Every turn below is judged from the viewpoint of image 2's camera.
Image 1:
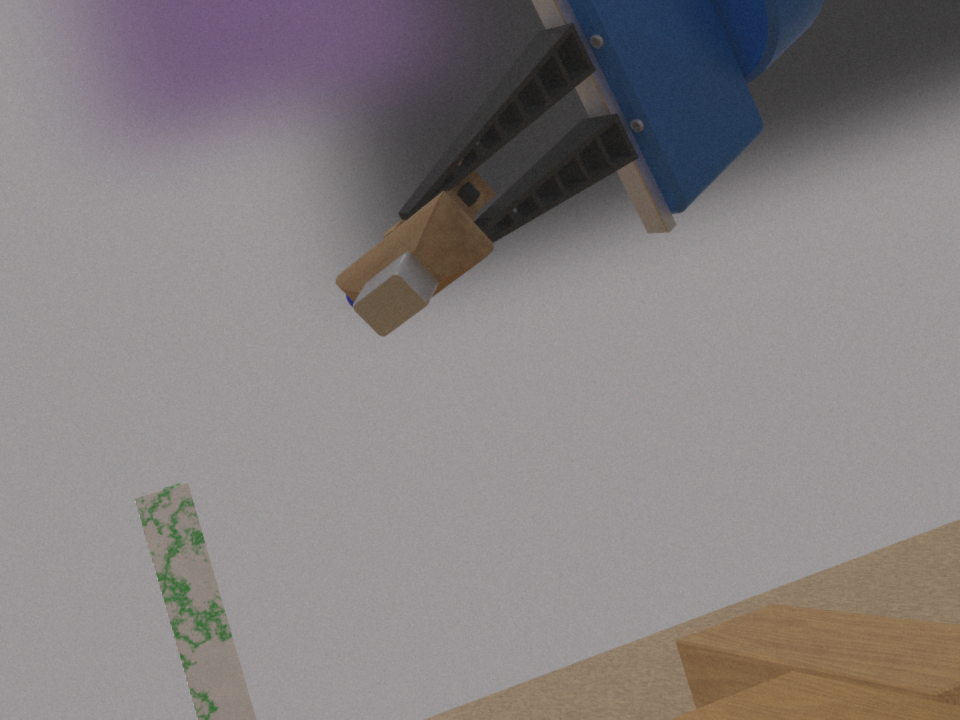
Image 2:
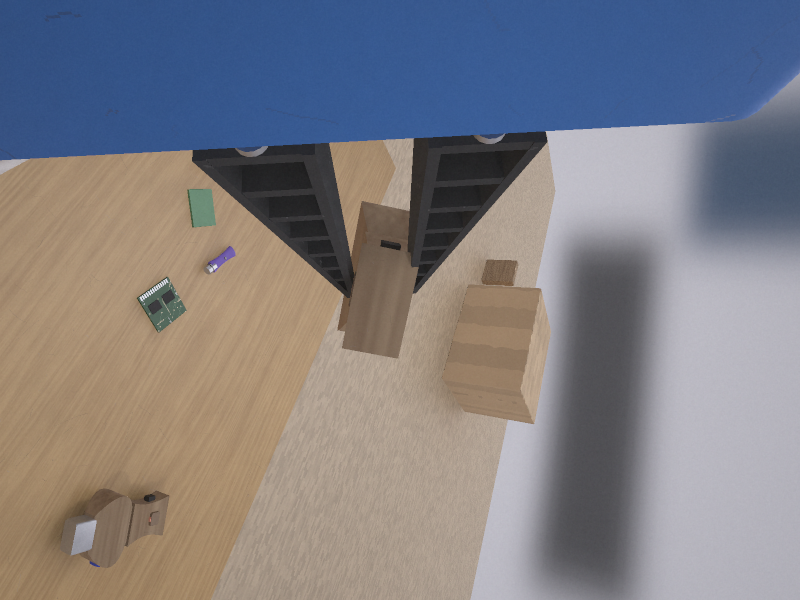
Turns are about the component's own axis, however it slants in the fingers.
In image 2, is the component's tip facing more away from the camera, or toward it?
away
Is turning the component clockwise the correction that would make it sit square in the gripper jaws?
no
